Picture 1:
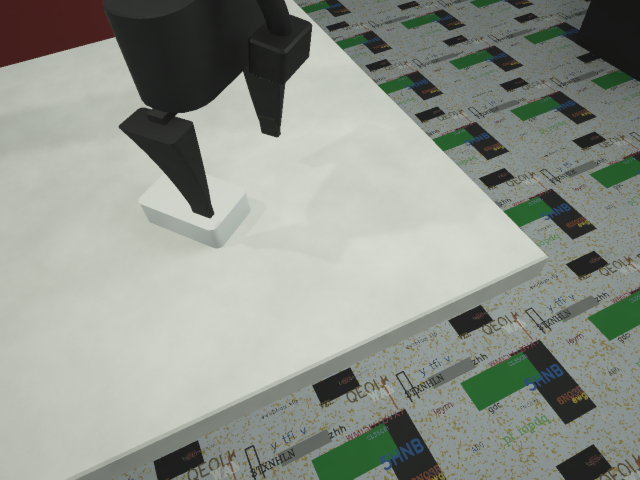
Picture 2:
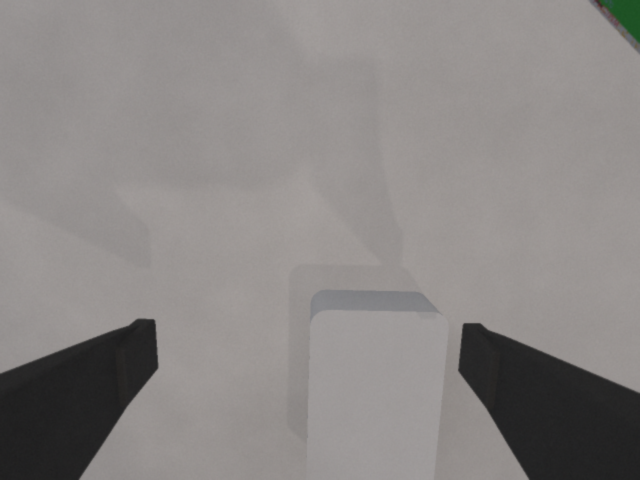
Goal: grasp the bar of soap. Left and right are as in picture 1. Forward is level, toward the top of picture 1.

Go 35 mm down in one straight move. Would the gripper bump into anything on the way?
Yes
